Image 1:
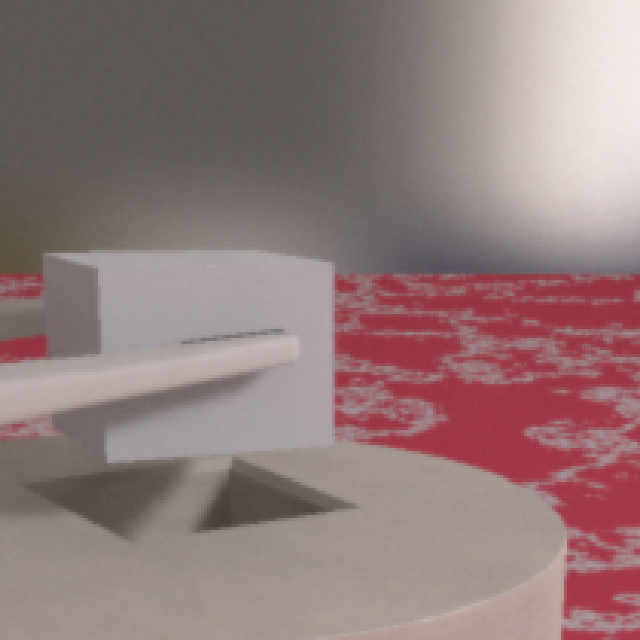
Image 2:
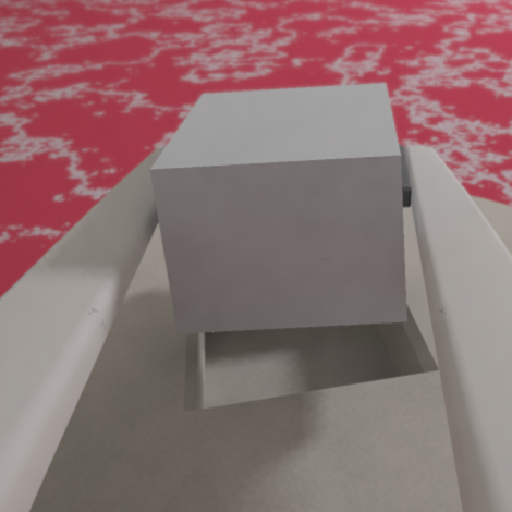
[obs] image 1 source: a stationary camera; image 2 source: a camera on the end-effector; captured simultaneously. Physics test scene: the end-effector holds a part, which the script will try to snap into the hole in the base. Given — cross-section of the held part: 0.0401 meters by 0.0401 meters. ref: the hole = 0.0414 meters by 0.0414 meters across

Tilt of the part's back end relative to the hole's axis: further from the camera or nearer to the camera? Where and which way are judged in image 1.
further
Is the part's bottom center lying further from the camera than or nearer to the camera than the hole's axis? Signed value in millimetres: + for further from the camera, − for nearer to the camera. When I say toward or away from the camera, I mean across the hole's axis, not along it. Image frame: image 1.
-0.6
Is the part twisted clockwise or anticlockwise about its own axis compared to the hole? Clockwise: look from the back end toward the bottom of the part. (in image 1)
clockwise
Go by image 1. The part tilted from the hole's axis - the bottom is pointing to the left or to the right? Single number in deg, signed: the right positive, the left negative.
1.2
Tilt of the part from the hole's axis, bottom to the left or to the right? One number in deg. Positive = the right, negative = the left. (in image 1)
1.2
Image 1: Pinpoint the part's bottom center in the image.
(188, 434)
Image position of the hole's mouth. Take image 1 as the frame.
(187, 495)
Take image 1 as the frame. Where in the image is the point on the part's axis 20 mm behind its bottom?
(185, 323)
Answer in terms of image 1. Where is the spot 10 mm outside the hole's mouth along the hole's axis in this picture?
(187, 441)
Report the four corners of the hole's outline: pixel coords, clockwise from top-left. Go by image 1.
(32, 484), (229, 459), (346, 506), (137, 538)
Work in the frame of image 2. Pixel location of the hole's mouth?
(298, 312)
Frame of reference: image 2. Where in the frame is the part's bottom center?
(299, 264)
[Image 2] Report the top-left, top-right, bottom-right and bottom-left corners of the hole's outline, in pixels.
(198, 271), (371, 249), (425, 364), (195, 401)
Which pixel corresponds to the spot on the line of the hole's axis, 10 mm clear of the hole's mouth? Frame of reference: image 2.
(296, 270)
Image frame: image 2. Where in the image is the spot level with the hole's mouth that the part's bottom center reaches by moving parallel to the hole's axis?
(301, 312)
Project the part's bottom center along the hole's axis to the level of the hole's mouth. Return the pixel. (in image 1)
(189, 496)
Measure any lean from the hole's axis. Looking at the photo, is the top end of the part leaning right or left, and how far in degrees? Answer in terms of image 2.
Left, 2.5°
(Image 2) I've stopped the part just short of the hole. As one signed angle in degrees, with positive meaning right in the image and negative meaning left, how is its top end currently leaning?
-2.5°
